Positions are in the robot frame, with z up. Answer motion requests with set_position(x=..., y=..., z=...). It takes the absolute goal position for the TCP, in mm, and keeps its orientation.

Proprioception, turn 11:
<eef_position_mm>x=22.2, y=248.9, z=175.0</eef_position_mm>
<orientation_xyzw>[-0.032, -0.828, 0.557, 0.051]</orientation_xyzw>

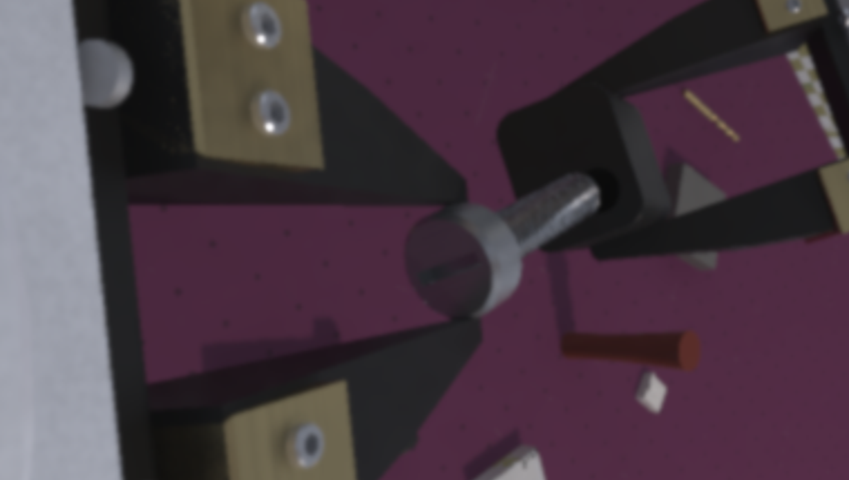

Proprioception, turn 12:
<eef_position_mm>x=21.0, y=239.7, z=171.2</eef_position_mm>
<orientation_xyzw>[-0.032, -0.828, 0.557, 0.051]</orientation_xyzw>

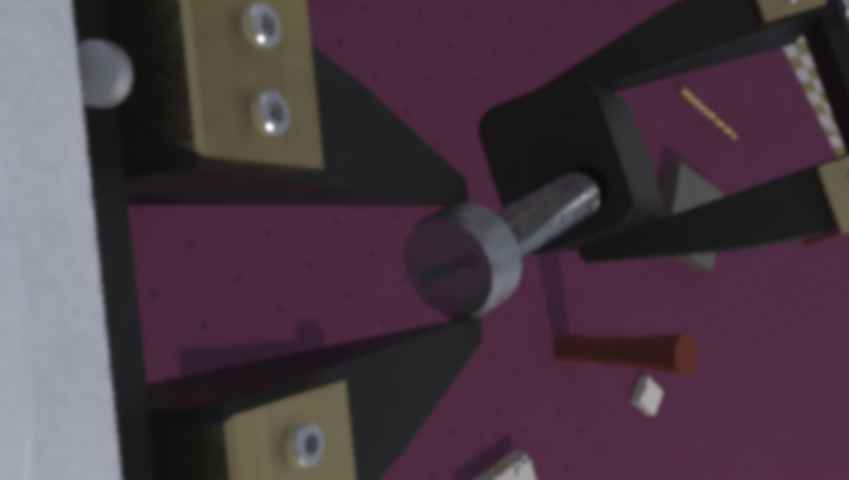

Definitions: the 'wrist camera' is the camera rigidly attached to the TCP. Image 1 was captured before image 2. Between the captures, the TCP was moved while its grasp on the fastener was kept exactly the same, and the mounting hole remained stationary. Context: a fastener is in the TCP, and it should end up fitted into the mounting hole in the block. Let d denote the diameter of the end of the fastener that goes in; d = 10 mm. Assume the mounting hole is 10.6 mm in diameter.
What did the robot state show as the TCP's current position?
x=21.0, y=239.7, z=171.2
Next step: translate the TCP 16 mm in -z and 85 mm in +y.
set_position(x=21.0, y=324.7, z=155.2)
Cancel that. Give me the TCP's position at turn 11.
x=22.2, y=248.9, z=175.0
